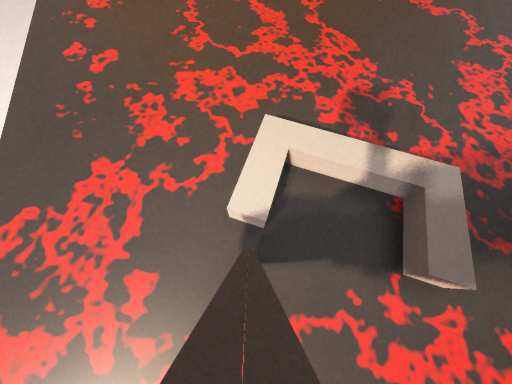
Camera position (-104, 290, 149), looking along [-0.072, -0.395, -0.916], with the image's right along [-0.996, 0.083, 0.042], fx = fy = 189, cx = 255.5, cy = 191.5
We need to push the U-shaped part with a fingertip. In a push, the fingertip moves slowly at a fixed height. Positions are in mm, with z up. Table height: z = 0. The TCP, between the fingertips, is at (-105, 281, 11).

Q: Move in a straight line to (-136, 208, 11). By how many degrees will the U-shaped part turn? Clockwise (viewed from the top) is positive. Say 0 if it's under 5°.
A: 23

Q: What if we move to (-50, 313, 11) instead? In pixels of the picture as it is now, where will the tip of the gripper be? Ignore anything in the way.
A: (159, 325)
